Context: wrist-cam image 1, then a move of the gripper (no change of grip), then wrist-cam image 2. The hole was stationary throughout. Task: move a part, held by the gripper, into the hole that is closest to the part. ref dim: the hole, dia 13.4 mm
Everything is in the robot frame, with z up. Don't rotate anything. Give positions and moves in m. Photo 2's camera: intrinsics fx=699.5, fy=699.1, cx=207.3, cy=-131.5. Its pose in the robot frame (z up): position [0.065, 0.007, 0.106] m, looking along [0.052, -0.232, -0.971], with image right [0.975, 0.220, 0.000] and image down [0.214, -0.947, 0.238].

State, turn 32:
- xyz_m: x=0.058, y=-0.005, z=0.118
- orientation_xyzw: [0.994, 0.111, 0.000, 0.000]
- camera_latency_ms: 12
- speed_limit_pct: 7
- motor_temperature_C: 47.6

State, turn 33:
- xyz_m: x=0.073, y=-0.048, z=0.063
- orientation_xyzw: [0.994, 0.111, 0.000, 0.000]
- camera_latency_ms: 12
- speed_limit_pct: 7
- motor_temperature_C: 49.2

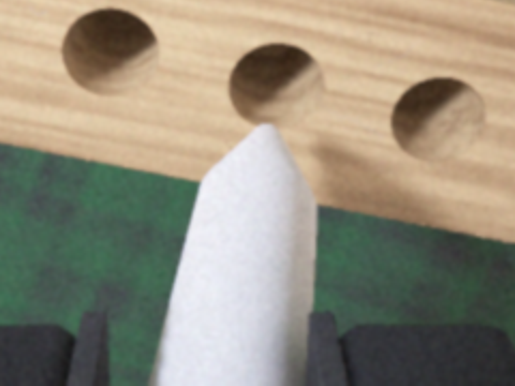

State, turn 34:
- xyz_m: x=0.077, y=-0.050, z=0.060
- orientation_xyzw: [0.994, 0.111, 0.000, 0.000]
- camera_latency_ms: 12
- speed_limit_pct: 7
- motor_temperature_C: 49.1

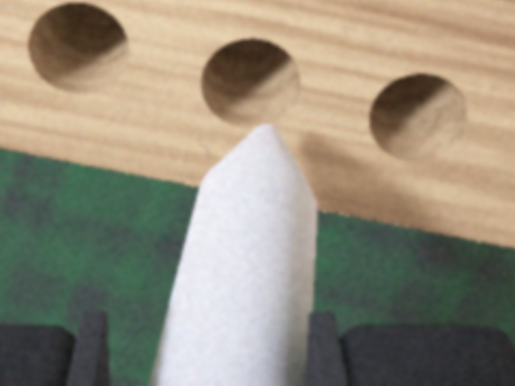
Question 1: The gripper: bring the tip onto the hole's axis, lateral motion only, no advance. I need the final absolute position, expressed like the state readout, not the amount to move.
x=0.075, y=-0.048, z=0.060
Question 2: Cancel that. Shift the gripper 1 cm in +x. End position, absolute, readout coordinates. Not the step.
x=0.087, y=-0.050, z=0.060
